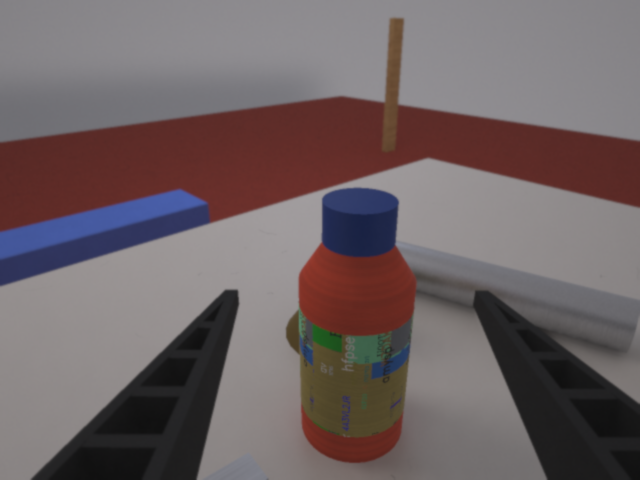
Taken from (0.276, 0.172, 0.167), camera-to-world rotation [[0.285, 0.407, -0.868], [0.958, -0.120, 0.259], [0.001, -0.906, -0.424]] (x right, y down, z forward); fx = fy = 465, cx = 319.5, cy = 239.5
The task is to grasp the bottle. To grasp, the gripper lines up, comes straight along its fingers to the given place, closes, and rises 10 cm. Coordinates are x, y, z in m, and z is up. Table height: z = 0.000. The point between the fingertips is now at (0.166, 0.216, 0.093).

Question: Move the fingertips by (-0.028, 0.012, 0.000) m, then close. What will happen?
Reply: It slips out as the fingers close.

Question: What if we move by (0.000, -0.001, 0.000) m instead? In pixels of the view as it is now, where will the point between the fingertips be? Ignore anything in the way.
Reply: (354, 297)

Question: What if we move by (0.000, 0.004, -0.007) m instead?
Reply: (368, 314)

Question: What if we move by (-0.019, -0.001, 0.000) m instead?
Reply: (334, 268)

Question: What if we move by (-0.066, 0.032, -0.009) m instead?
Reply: (370, 226)
